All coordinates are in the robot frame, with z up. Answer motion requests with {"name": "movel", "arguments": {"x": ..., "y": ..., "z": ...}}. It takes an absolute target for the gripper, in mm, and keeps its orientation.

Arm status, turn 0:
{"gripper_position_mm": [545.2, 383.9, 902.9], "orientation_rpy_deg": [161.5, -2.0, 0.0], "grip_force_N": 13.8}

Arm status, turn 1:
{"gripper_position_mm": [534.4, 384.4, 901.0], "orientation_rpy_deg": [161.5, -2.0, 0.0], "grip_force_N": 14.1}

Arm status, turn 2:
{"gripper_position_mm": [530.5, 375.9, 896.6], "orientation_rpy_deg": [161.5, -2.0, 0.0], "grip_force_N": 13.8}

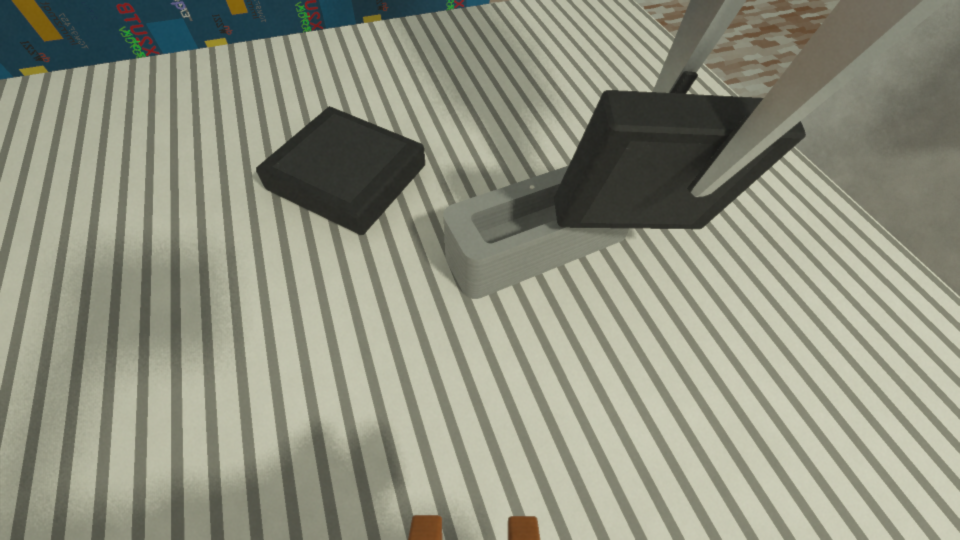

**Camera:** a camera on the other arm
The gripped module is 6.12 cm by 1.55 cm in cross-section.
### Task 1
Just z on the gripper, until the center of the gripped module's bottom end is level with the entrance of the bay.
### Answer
{"name": "movel", "arguments": {"x": 530.5, "y": 375.9, "z": 893.5}}
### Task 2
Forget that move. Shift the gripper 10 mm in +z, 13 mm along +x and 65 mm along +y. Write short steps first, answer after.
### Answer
Now at [530.5, 375.9, 896.6]
Move by [13.0, 65.0, 10.0]
x: 530.5 + 13.0 = 543.5
y: 375.9 + 65.0 = 440.9
z: 896.6 + 10.0 = 906.6
=> {"name": "movel", "arguments": {"x": 543.5, "y": 440.9, "z": 906.6}}
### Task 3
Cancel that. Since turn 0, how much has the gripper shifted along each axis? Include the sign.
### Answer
[-14.7, -8.0, -6.3]
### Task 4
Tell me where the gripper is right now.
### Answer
[530.5, 375.9, 896.6]
